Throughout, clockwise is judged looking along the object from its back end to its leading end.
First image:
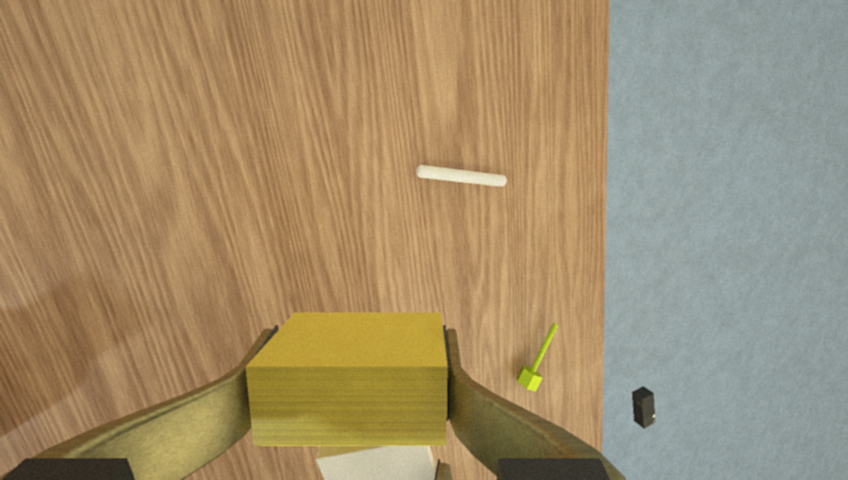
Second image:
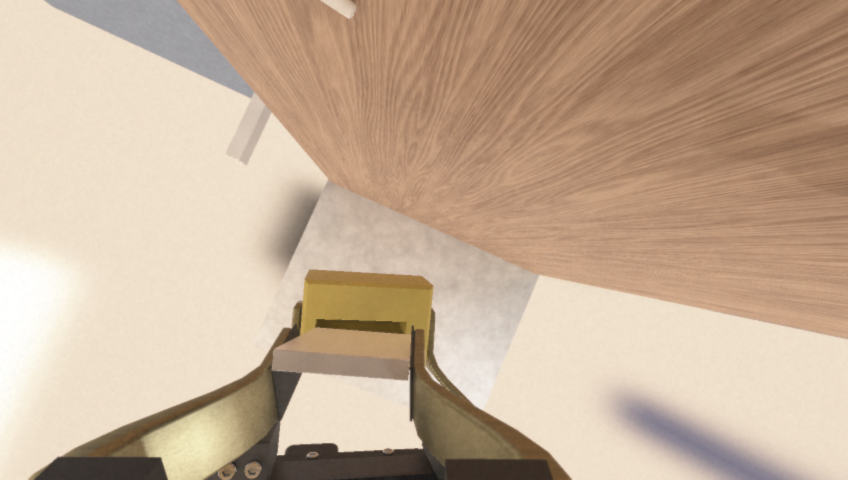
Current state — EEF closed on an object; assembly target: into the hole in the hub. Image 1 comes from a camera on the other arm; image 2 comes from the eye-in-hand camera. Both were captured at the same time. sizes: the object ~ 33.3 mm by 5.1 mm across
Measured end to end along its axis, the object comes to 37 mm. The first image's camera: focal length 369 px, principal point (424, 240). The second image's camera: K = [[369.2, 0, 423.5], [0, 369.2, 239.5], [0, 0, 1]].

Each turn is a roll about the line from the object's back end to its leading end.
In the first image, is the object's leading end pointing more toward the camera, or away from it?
Toward
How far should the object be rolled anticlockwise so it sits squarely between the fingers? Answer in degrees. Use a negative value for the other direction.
+4
